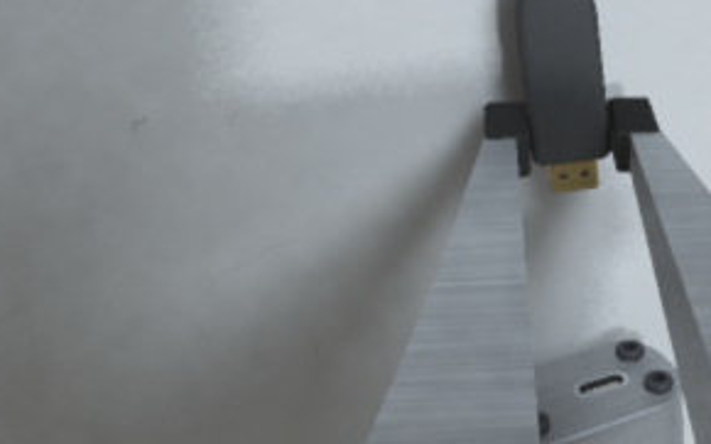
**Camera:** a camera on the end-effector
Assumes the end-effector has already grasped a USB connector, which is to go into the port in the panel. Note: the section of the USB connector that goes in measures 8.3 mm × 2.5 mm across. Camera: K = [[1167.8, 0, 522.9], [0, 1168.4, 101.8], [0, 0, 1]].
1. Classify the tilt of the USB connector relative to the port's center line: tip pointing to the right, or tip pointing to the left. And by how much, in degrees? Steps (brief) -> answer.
Tip at (575, 188)
30 mm back along its center line: (556, 24)
If it were straight, that would be at (565, 22)
The difference has a component of 8.7 px to the left
At about 6.24 px/mm, that's 8.7 / 6.24 = 1.4 mm
Its back end leans asin(1.4 / 30) = 3° that way, so its tip points to the right
=> 3 deg right

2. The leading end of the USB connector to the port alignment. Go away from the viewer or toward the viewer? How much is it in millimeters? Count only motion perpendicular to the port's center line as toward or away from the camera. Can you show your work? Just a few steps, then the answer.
Tip at (575, 188), port at (601, 384)
Gap along the axis ≈ 38.7 mm
Pushed straight in, it lands at (587, 375)
Its miss has a component of 9.9 px away from the viewer
Scale that way ≈ 3.38 px/mm
Offset = 9.9 / 3.38 = 2.9 mm
=> 2.9 mm toward

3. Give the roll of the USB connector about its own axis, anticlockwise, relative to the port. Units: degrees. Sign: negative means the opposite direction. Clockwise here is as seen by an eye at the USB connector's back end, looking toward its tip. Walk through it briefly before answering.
Across its tip, its midline runs from (551, 191) to (599, 185)
Matched to the port, that would run from (553, 195) to (596, 181)
So it's rolled about 21° clockwise
=> -21

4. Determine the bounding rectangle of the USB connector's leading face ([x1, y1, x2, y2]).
[551, 183, 599, 194]

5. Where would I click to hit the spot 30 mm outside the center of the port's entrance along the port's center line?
(593, 240)

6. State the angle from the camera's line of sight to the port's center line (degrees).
53

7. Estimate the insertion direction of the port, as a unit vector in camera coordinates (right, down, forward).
[0.07, 0.92, 0.40]

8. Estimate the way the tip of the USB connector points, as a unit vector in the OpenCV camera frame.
[0.12, 0.90, 0.41]
